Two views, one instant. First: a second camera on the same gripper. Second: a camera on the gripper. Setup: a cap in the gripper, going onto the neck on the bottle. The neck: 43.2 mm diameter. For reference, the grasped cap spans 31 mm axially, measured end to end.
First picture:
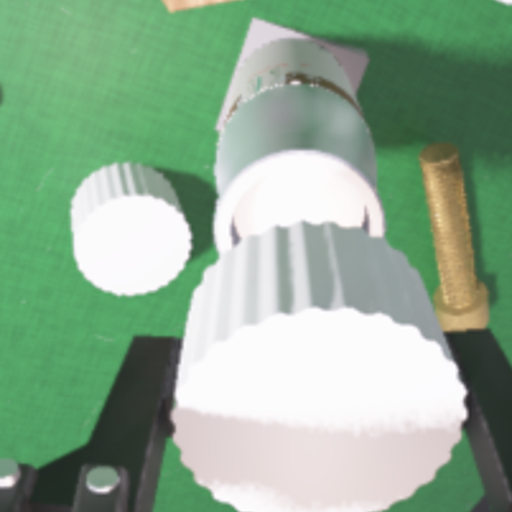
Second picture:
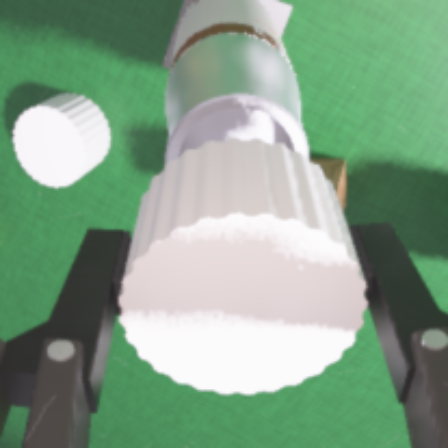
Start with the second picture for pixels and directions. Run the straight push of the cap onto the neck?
Not yet. Shift the cap 0.8 mm right and 2.7 mm farther from the camera. Then push it straight on.
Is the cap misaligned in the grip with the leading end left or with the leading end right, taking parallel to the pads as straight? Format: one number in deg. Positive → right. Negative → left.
1
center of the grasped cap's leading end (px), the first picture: (310, 327)
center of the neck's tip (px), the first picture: (300, 232)
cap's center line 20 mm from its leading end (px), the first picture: (316, 389)
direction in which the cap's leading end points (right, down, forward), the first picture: [-0.01, -0.31, 0.95]
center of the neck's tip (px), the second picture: (237, 162)
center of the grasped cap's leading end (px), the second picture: (240, 228)
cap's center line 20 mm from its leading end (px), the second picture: (242, 281)
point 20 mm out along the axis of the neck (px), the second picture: (240, 196)
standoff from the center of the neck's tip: 38.8 mm
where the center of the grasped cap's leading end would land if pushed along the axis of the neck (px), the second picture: (234, 154)
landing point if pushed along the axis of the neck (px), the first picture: (304, 241)
